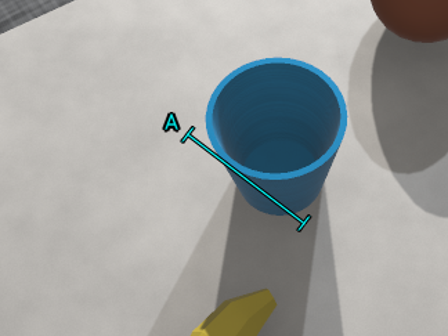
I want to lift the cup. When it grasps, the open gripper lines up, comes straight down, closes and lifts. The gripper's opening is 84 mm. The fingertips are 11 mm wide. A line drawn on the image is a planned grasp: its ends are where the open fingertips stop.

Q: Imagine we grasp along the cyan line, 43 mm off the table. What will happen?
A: It slips out as the fingers close.
